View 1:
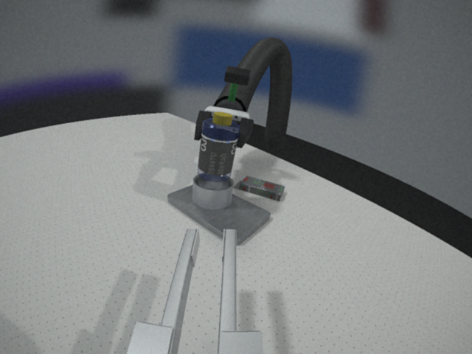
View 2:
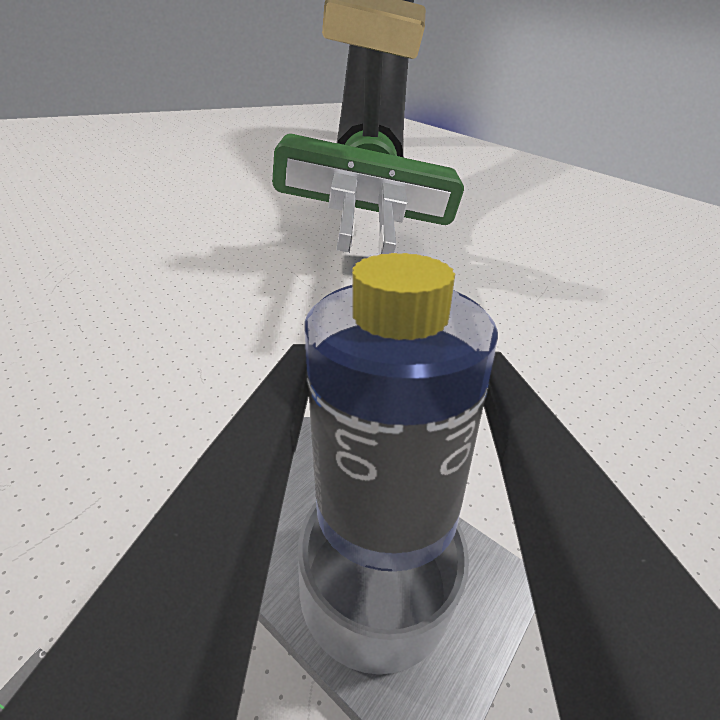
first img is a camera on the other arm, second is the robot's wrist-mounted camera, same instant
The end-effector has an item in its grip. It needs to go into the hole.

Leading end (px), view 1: (213, 173)
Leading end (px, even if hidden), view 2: (386, 508)
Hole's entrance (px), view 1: (213, 180)
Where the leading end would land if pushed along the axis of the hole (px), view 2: (382, 529)
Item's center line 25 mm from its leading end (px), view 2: (390, 457)
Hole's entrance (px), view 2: (383, 544)
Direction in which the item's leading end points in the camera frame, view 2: [-0.01, 0.83, 0.55]

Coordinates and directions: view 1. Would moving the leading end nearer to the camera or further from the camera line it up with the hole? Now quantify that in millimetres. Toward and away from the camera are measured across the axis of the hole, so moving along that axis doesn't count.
5.9 mm further

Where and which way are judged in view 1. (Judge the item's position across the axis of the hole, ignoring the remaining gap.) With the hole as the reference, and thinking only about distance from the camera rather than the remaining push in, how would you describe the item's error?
Closer to the camera than the target
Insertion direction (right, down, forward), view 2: [-0.07, 0.78, 0.62]

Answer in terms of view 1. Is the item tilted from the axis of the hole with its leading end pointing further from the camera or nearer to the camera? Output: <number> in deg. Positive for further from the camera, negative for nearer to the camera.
5

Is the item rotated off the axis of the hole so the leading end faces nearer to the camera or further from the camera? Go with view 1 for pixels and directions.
Further
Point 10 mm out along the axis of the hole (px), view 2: (386, 529)
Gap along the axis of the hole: 14.0 mm
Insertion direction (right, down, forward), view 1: [-0.12, 0.90, 0.42]
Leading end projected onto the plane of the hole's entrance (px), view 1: (213, 182)
